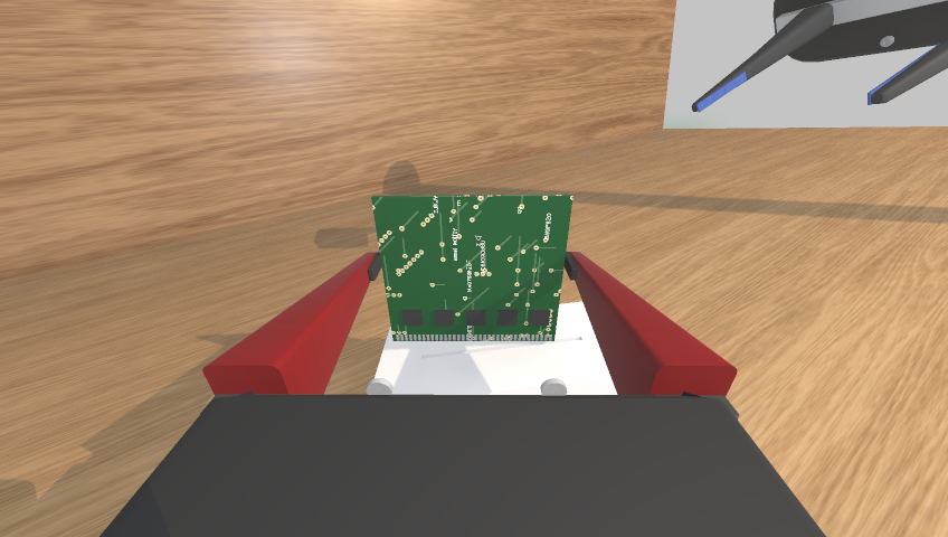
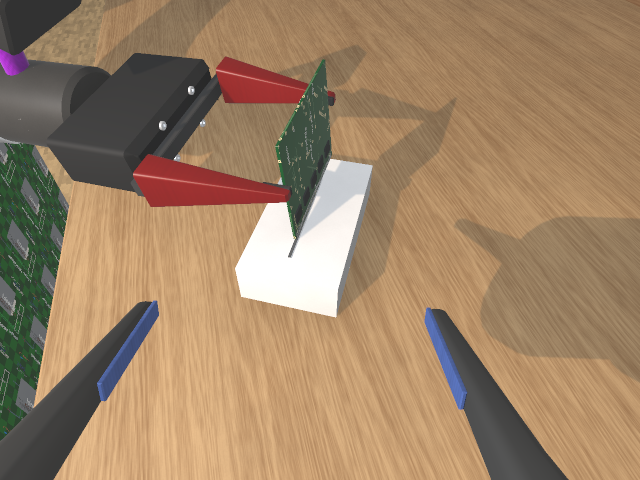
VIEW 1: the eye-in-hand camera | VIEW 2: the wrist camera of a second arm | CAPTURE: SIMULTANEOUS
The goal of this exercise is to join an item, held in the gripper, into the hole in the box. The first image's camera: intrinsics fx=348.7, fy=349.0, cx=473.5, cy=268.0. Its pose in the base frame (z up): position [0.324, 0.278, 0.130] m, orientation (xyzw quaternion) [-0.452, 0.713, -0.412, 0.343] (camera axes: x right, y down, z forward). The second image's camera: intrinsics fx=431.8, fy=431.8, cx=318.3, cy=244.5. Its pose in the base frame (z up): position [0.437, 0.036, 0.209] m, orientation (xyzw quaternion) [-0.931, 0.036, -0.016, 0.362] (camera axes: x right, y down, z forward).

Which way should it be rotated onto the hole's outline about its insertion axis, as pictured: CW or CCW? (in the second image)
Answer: CCW
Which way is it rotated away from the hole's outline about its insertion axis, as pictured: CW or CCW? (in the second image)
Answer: CW
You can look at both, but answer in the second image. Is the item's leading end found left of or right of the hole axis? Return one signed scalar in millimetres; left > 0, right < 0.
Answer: -4.3
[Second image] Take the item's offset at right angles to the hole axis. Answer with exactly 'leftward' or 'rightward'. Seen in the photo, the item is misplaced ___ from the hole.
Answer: rightward
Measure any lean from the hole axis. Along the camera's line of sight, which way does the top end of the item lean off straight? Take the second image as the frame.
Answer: Toward the camera
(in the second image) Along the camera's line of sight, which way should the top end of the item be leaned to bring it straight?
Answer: Away from the camera
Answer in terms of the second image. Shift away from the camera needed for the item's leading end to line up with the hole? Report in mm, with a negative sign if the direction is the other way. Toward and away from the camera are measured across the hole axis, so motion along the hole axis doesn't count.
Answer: -11.6
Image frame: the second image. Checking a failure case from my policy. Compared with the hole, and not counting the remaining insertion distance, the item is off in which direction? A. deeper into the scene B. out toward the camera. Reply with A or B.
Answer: A
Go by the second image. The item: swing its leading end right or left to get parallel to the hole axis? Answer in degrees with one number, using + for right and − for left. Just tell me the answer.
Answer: -5
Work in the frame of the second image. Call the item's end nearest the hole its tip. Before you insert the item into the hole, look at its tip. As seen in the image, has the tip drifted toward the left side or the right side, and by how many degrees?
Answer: The right side, 5 degrees
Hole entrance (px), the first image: (501, 347)
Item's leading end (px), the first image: (473, 340)
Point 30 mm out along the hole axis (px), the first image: (495, 291)
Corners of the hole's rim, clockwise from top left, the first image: (423, 355), (579, 336), (580, 339), (422, 358)
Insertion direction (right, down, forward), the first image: [0.12, 0.90, 0.43]
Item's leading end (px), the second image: (314, 194)
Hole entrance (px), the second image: (307, 212)
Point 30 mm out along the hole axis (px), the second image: (306, 174)
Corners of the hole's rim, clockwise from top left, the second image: (320, 176), (323, 176), (292, 257), (288, 256)
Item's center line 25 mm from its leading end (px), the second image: (310, 163)
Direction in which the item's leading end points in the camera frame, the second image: [0.08, 0.61, 0.79]
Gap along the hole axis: 5.2 mm
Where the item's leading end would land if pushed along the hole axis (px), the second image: (314, 200)
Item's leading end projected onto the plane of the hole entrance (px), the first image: (474, 349)
